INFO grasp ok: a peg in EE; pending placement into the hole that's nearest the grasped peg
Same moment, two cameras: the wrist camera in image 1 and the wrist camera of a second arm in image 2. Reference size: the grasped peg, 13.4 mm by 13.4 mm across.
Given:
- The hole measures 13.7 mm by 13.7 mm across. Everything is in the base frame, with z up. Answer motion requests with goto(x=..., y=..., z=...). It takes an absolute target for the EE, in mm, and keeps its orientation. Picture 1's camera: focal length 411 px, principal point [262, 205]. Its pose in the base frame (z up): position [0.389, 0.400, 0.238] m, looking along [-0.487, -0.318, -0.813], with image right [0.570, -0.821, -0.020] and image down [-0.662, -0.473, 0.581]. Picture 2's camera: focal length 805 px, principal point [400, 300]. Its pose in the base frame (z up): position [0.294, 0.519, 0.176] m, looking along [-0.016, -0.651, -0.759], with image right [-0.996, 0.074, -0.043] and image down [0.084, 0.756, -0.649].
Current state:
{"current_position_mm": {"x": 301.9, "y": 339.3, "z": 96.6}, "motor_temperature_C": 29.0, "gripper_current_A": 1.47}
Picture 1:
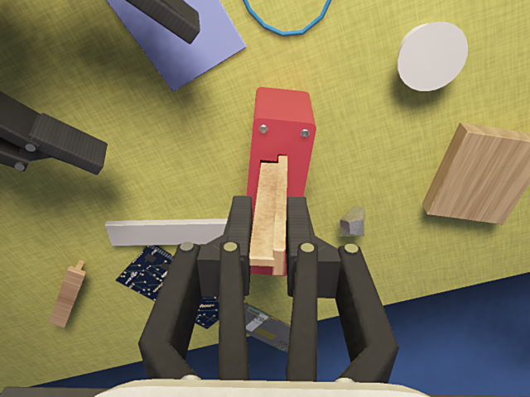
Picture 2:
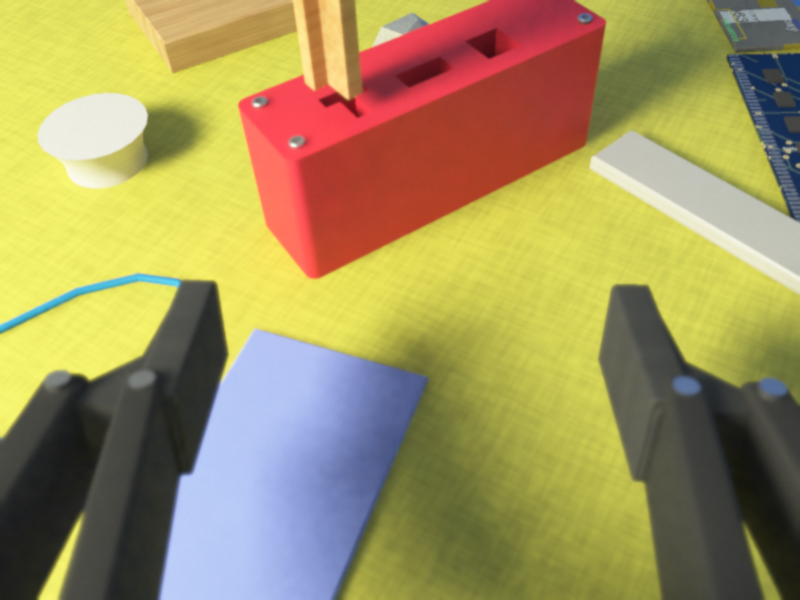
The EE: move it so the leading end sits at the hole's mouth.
goto(x=299.5, y=338.8, z=90.8)
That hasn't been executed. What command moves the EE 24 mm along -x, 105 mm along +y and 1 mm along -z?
goto(x=277.9, y=444.3, z=95.6)
